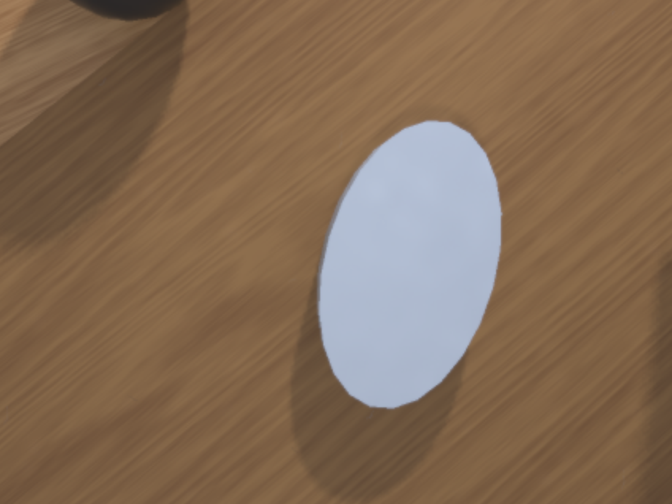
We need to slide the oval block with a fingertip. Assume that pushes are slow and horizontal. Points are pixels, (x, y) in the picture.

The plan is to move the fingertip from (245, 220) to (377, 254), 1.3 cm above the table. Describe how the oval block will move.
It slides along with almost no turn.
